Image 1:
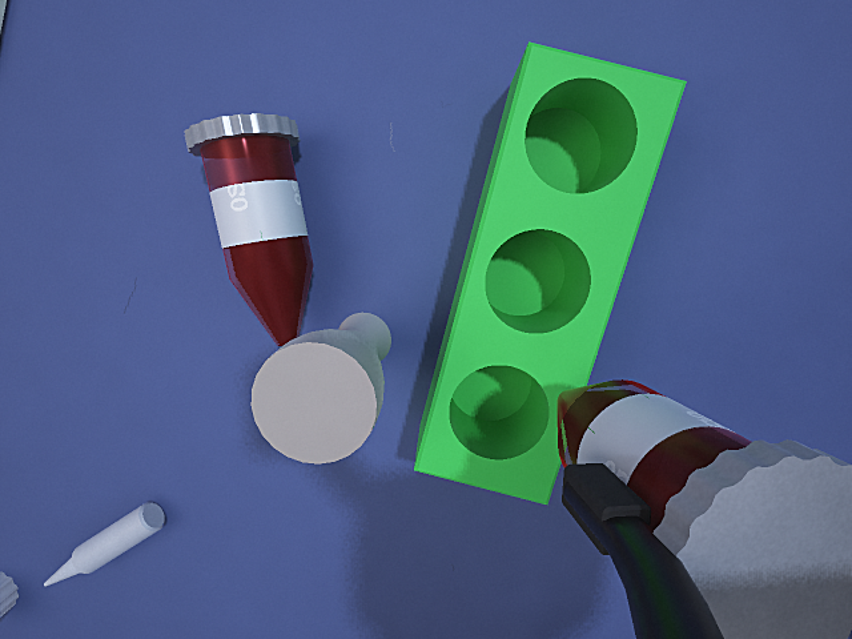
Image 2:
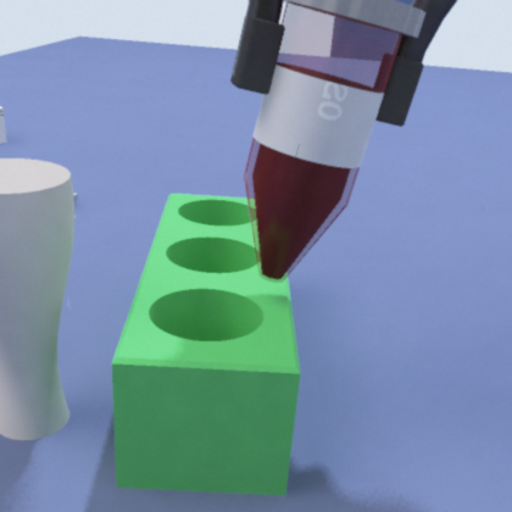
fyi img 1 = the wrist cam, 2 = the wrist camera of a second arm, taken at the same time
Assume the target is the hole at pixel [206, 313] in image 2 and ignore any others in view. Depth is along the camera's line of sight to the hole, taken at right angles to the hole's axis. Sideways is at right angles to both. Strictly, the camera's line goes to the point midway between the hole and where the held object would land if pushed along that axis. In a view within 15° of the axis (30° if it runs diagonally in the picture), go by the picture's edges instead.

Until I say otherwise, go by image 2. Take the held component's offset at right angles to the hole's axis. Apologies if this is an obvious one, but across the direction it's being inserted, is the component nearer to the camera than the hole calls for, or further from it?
further
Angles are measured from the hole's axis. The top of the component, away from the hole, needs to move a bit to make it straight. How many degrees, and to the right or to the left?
10° to the left
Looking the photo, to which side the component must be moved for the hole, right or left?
Left
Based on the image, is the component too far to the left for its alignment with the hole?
No
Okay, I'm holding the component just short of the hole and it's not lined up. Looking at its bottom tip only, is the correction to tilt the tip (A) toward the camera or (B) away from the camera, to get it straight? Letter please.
B
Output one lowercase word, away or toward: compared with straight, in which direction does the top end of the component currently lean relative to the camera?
away
